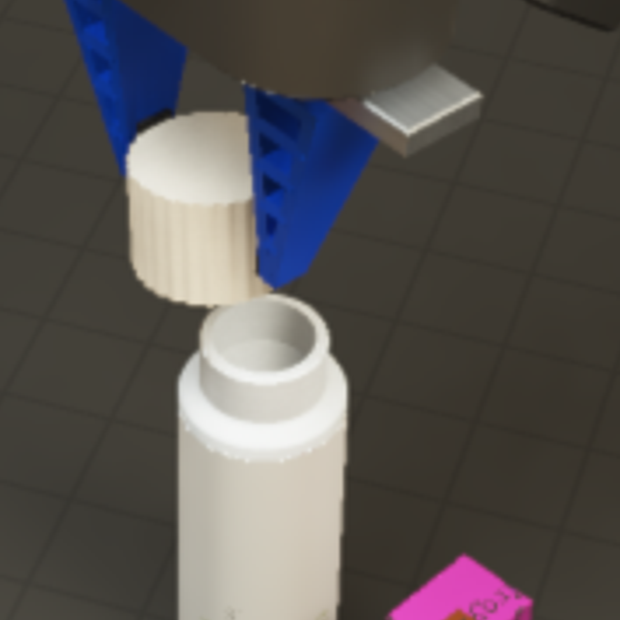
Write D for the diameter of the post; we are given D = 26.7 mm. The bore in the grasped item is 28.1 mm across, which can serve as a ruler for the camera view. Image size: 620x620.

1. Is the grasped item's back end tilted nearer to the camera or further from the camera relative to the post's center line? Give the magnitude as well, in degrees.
Further, 7 degrees
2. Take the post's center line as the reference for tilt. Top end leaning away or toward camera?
away
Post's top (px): (263, 336)
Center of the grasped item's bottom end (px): (214, 256)
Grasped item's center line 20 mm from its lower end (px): (212, 174)
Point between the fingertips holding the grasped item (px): (211, 222)
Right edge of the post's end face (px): (326, 337)
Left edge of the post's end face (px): (201, 335)
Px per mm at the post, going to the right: 4.9
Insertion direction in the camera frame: [0.02, 0.74, 0.67]
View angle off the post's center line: 46 degrees
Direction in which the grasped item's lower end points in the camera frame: [0.04, 0.81, 0.58]
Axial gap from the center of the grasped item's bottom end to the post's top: 20.5 mm
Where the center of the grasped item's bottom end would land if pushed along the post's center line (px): (214, 330)
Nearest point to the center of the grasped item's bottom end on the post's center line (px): (265, 262)
